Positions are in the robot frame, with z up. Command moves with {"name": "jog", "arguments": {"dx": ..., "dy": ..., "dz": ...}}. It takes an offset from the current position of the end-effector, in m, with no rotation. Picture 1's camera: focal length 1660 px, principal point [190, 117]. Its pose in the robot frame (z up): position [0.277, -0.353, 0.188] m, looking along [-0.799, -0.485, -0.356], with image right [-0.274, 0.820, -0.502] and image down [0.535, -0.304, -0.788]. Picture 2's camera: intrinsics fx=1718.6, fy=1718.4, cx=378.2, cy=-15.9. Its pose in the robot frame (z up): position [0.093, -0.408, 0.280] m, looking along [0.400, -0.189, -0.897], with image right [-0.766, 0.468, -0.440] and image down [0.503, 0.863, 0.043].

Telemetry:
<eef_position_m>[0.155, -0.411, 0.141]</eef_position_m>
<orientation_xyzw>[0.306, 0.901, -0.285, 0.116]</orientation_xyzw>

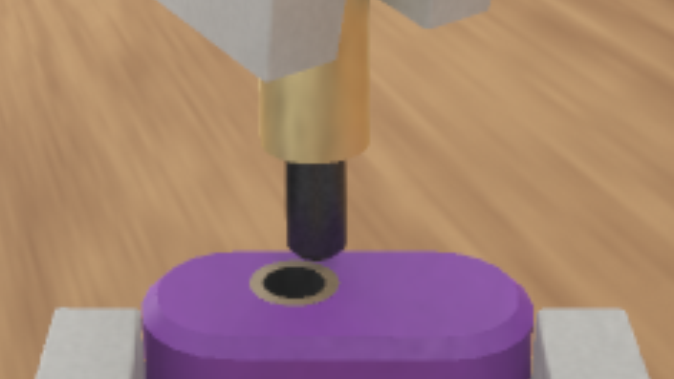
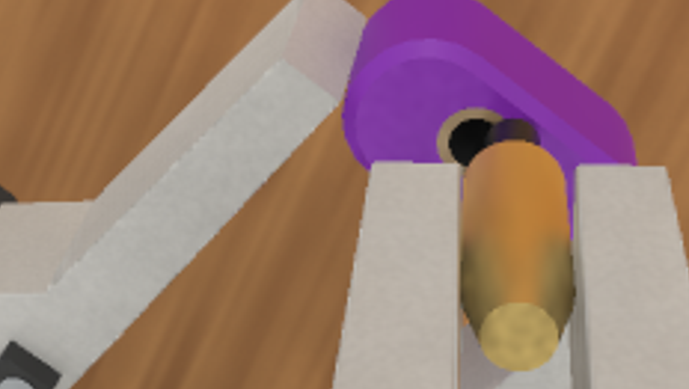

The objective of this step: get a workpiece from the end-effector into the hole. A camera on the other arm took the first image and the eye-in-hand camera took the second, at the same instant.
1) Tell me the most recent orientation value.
[0.306, 0.901, -0.285, 0.116]
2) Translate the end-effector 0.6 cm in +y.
{"name": "jog", "arguments": {"dx": 0.000, "dy": 0.006, "dz": 0.000}}
